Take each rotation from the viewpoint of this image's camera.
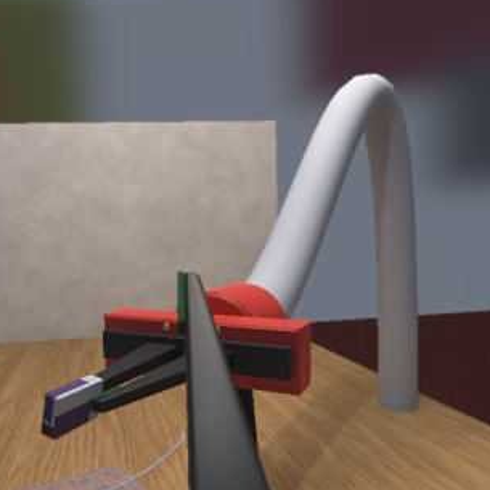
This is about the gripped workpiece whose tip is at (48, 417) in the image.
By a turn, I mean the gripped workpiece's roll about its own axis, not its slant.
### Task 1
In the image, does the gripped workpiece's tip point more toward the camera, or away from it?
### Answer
Toward

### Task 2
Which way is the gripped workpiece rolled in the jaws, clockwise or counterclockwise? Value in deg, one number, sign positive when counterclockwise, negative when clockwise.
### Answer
-11
